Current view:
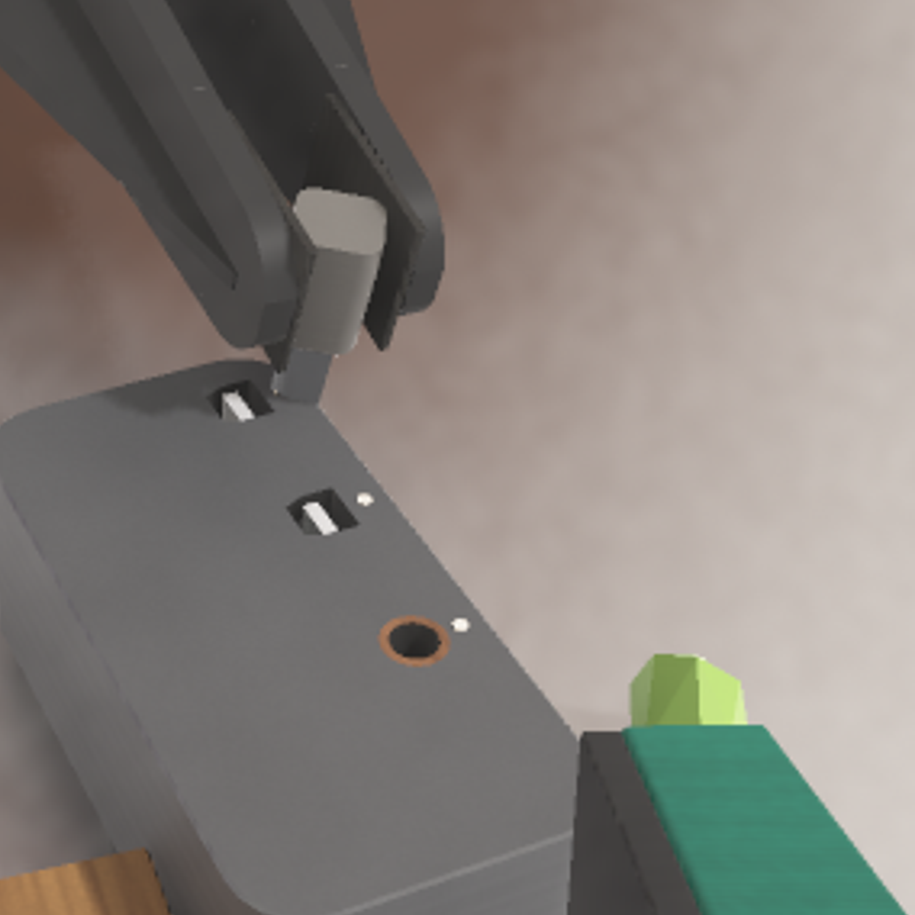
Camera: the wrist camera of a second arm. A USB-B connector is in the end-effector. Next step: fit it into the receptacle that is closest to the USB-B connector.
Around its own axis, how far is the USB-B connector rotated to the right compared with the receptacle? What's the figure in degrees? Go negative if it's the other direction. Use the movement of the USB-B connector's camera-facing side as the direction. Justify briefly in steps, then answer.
Across its tip, its midline runs from (271, 376) to (320, 385)
Matched to the receptacle, that would run from (273, 385) to (318, 376)
So it's rolled about 30° to the left
So: -30

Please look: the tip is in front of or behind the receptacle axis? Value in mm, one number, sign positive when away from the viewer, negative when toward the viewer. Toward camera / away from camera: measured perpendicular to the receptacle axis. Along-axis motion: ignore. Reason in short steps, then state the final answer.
Tip at (296, 380), receptacle at (238, 401)
Gap along the axis ≈ 1.2 mm
Pushed straight in, it lands at (295, 387)
Its miss has a component of 17.1 px away from the viewer
Scale that way ≈ 4.21 px/mm
Offset = 17.1 / 4.21 = 4.1 mm
So: 4.1

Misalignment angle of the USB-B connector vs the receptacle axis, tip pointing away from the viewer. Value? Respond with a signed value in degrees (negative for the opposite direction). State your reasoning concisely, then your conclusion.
Tip at (296, 380)
30 mm back along its center line: (337, 230)
If it were straight, that would be at (306, 206)
The difference has a component of 18.3 px toward the viewer
At about 4.05 px/mm, that's 18.3 / 4.05 = 4.5 mm
Its upper end leans asin(4.5 / 30) = 9° that way, so its tip points away from the viewer
So: 9

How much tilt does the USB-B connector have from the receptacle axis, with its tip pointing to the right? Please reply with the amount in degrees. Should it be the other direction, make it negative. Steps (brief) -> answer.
Tip at (296, 380)
30 mm back along its center line: (337, 230)
If it were straight, that would be at (306, 206)
The difference has a component of 31.3 px to the right
At about 7.37 px/mm, that's 31.3 / 7.37 = 4.2 mm
Its upper end leans asin(4.2 / 30) = 8° that way, so its tip points to the left
So: -8

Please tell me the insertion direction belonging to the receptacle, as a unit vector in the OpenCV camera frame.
[0.01, 0.75, 0.66]

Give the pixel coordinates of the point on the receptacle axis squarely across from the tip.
(238, 395)
